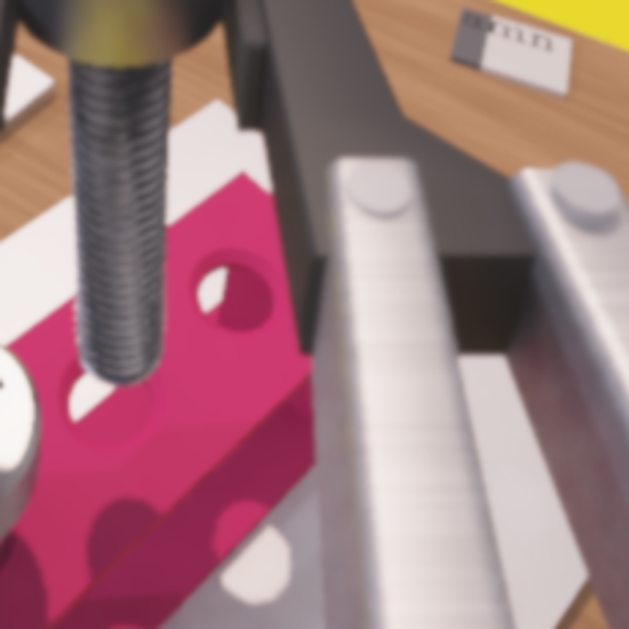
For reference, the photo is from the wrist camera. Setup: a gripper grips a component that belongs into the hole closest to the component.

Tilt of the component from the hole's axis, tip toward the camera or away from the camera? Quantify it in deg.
toward, 3 degrees
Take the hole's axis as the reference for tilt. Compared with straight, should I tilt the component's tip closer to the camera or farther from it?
Farther from the camera.
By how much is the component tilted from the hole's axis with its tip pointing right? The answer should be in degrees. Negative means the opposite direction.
3
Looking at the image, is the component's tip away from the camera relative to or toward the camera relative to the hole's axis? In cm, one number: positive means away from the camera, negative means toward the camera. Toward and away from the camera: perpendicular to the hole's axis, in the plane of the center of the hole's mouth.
-0.66
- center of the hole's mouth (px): (112, 396)
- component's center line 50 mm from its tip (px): (120, 62)
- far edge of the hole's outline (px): (115, 356)
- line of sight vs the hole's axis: 29 degrees
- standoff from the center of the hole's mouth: 2.43 cm
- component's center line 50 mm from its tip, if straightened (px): (142, 81)
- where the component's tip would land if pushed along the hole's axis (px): (112, 441)
